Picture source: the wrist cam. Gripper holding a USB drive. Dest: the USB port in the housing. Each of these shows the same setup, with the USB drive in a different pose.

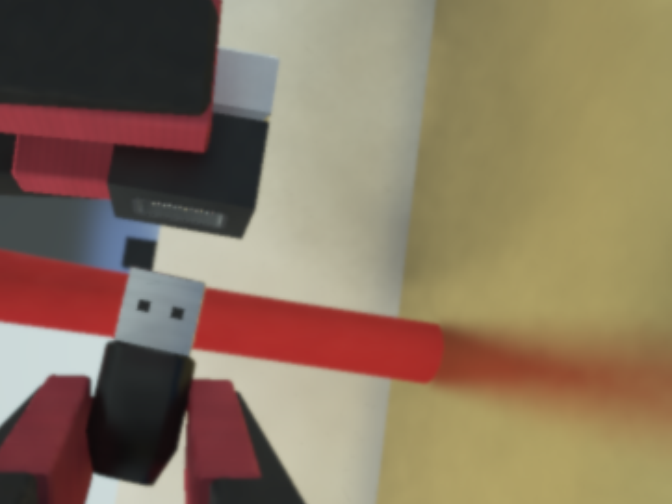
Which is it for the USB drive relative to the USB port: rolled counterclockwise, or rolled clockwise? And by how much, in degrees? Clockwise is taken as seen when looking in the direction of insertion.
0 degrees
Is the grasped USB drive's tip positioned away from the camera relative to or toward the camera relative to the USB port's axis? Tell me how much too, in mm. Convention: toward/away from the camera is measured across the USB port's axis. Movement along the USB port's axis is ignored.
5.5 mm away
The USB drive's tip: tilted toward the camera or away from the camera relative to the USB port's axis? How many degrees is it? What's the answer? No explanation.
1 degree toward
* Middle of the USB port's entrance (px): [179, 213]

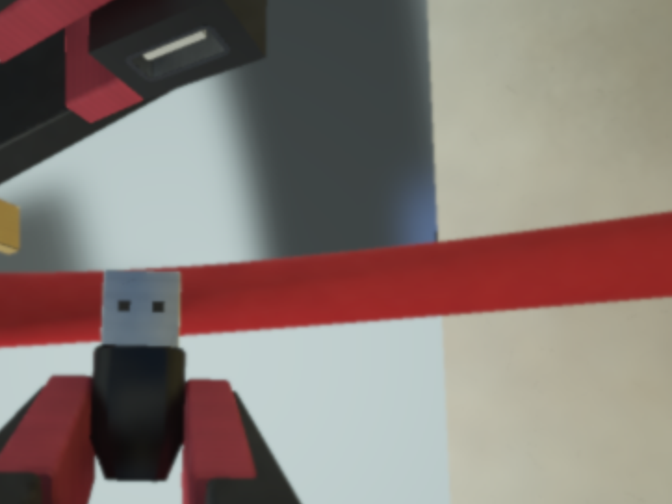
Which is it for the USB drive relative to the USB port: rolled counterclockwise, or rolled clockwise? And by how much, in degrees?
34 degrees clockwise
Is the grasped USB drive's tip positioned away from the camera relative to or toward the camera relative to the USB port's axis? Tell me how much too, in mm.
14.2 mm away
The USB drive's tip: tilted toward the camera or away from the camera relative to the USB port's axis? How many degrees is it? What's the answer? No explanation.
0 degrees
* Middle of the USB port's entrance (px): [176, 55]

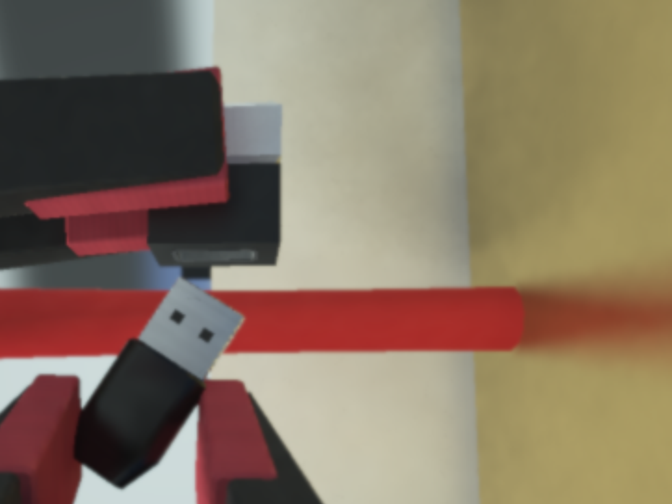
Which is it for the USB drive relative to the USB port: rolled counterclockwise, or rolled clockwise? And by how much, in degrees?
3 degrees clockwise
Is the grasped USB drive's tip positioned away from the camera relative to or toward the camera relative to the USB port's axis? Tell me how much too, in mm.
5.2 mm toward
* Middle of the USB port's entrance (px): [215, 255]

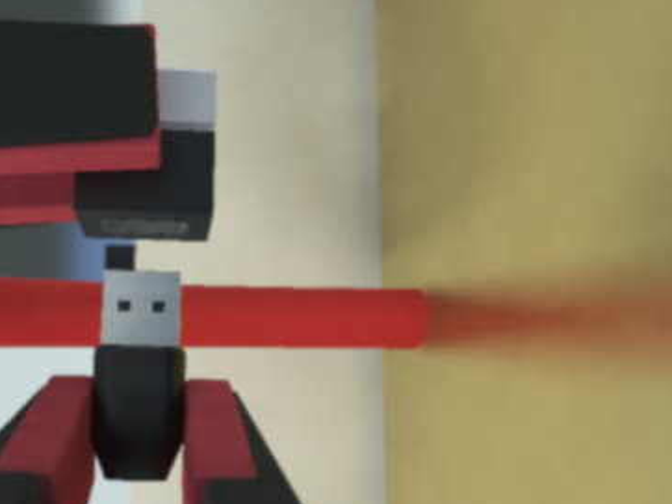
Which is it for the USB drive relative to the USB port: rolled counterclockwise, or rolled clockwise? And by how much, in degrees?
0 degrees
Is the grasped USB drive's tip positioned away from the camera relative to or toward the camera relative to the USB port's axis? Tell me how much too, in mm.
0.0 mm
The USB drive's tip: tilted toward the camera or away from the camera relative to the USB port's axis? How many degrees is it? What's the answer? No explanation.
0 degrees
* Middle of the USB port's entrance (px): [145, 227]

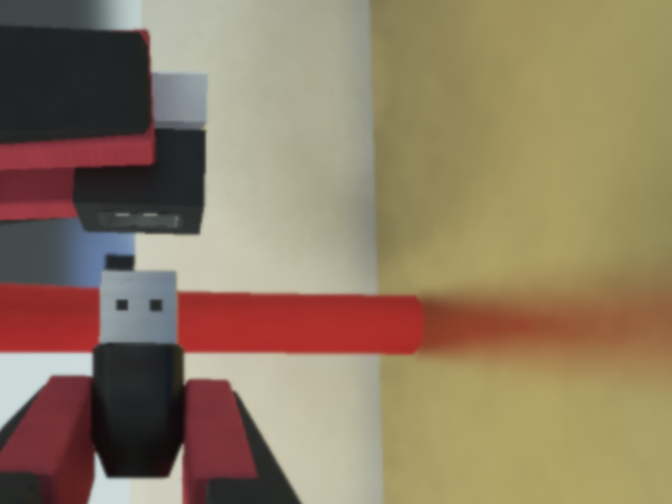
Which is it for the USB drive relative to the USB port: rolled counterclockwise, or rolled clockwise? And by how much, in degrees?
3 degrees clockwise
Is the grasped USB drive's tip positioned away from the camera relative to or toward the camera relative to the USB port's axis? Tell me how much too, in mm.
3.8 mm toward
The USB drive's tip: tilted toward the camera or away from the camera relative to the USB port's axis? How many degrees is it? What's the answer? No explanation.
2 degrees away
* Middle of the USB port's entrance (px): [140, 220]

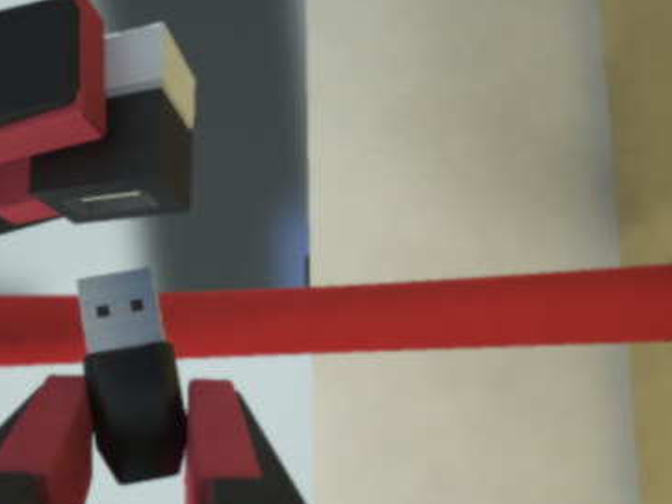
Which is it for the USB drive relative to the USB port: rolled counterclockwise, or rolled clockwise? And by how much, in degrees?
22 degrees clockwise
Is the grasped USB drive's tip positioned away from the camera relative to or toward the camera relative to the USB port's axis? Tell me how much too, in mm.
3.9 mm away
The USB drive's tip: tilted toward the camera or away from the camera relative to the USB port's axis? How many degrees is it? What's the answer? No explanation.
0 degrees
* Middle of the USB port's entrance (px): [111, 202]

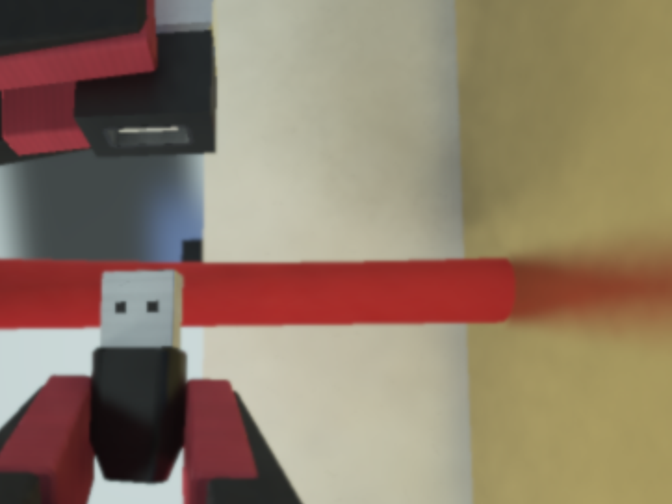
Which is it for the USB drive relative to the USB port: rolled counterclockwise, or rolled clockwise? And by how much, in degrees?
9 degrees counterclockwise
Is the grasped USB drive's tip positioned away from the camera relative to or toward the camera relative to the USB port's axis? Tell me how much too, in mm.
0.1 mm toward
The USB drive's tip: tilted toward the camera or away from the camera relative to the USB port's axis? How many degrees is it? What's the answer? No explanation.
1 degree toward
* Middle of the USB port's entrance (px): [148, 136]

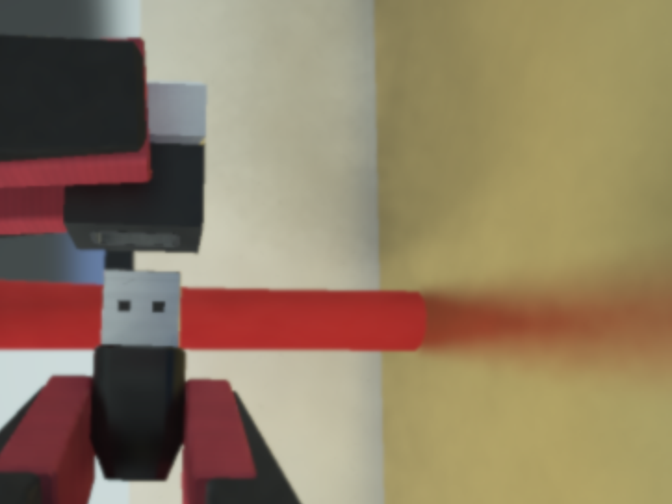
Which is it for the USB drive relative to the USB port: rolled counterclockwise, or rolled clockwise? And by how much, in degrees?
0 degrees
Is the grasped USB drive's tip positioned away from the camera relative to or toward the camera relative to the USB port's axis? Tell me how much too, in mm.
0.5 mm toward
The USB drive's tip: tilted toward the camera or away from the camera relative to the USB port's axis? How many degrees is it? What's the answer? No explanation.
0 degrees
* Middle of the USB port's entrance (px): [135, 239]
